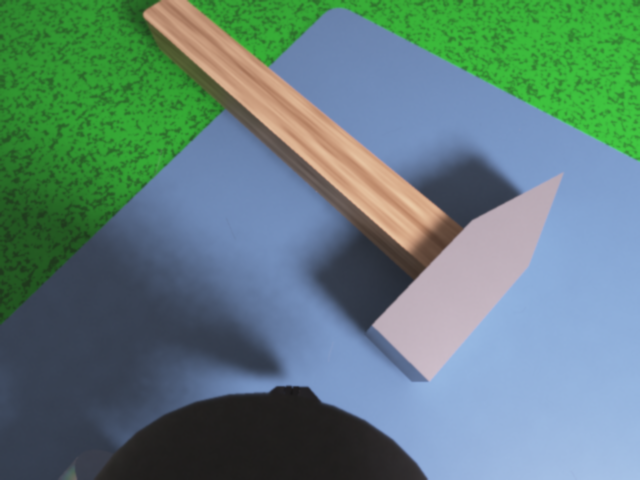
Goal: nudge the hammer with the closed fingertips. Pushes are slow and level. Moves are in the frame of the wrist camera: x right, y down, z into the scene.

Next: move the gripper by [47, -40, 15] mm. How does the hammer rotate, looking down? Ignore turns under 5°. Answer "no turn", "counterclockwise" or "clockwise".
no turn

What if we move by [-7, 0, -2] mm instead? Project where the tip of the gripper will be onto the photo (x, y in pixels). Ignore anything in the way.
[272, 394]

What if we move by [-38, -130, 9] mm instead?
[192, 38]
